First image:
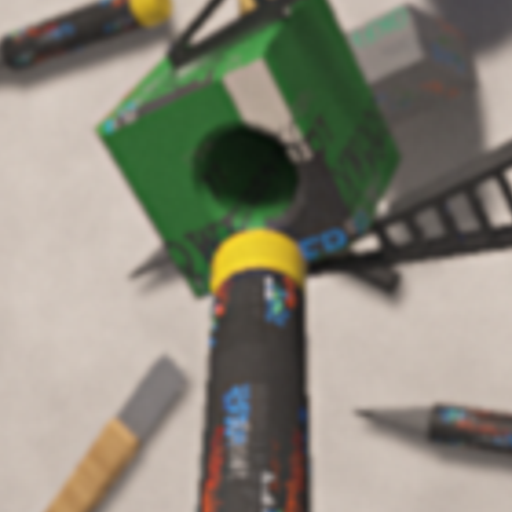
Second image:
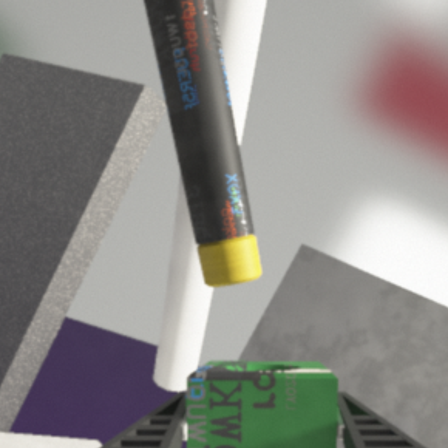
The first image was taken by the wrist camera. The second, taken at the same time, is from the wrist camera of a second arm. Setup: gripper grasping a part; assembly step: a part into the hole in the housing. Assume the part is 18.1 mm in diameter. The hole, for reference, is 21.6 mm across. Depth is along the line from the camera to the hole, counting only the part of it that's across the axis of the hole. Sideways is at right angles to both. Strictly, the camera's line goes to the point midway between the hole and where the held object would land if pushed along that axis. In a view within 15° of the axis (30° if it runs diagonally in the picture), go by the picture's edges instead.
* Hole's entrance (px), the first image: (248, 179)
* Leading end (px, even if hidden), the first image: (260, 268)
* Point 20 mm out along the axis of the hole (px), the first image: (218, 223)
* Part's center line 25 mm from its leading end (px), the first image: (258, 346)
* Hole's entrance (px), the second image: (262, 367)
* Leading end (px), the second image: (233, 281)
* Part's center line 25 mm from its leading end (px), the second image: (217, 197)
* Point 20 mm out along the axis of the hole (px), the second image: (263, 306)
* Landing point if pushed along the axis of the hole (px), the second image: (233, 369)
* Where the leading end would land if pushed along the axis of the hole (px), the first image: (296, 205)
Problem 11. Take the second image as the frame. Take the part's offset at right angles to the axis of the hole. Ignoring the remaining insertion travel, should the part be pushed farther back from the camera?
Yes.
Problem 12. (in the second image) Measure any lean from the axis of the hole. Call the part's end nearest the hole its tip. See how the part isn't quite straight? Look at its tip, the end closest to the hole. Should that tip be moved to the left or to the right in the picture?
Left
